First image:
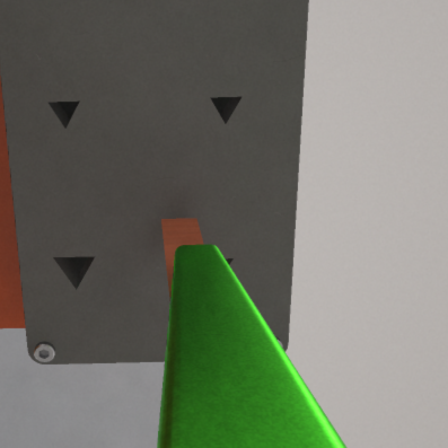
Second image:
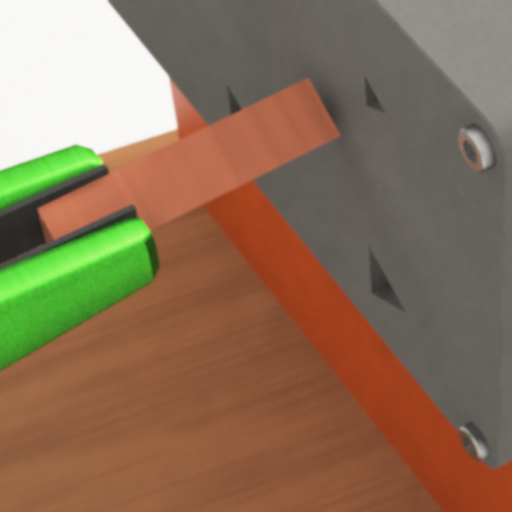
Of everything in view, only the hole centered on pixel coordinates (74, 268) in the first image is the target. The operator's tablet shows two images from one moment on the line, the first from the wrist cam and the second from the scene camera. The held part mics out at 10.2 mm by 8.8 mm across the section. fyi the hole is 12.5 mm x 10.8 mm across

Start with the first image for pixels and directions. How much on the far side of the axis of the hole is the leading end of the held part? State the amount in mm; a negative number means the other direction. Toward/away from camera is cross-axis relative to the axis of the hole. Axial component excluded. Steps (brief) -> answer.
The first image: tip at (178, 228), hole at (74, 268)
The second image: tip at (320, 112), hole at (382, 284)
Let g be the gap along the axis, d the offset away from the first image's camera, and s the offset to the right in the first image
s ≈ 29.8 mm
In the first image it looks -17.3 mm out along the axis: 0.46 g + 0.87 d - 0.17 s = -17.3
In the second image it looks -4.0 mm out along the axis: 0.95 g - 0.15 d - 0.27 s = -4.0
Solving: g = 1.9 mm, d = -15.1 mm
Answer: -15.1

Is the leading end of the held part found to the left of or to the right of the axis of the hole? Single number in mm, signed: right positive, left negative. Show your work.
Tip at (178, 228), hole at (74, 268)
Gap along the axis ≈ 1.9 mm
Pushed straight in, it lands at (178, 225)
Its miss has a component of 101.5 px right
Scale that way ≈ 3.41 px/mm
Offset = 101.5 / 3.41 = 29.8 mm
Answer: 29.8

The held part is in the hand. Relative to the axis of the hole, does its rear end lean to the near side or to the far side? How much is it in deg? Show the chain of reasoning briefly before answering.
Tip at (178, 228)
10 mm back along its center line: (181, 242)
If it were straight, that would be at (181, 242)
The difference has a component of 0.0 px to the near side
At about 3.42 px/mm, that's 0.0 / 3.42 = 0.0 mm
Its rear end leans asin(0.0 / 10) = 0° that way
Answer: 0 degrees
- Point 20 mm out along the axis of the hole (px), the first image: (66, 302)
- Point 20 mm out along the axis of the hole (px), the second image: (277, 339)
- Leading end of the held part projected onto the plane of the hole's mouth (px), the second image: (330, 107)
